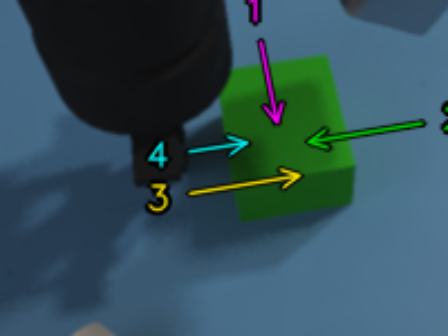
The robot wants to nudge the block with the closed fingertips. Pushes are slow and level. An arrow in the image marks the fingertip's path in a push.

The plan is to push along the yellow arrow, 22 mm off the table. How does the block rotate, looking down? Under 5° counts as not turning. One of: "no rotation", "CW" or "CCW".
CCW
